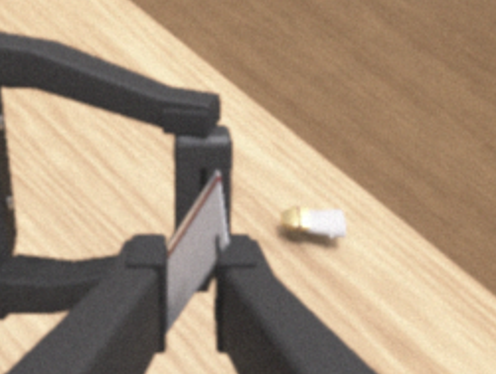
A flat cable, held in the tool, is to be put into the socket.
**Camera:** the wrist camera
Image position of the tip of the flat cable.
(192, 210)

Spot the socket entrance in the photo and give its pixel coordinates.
(203, 211)

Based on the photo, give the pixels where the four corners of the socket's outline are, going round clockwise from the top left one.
(200, 168), (206, 168), (206, 253), (199, 253)

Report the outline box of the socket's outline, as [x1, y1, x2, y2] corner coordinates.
[199, 168, 206, 253]

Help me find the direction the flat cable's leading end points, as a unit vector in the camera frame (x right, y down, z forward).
[-0.01, -0.38, 0.92]

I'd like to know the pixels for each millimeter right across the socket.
3.0

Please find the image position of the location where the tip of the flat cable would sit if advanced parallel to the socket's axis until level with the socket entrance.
(192, 191)

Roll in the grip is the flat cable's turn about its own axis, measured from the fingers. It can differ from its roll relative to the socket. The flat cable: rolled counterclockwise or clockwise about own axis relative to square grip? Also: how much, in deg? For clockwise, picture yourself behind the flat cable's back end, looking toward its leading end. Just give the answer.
clockwise, 31°

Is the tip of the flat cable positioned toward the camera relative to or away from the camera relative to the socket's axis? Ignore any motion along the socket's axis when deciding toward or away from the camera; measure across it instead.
toward

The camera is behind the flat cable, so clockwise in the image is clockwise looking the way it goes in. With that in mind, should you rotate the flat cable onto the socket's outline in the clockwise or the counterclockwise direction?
Rotate it in the counterclockwise direction.

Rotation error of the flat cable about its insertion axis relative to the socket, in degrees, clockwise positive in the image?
+31
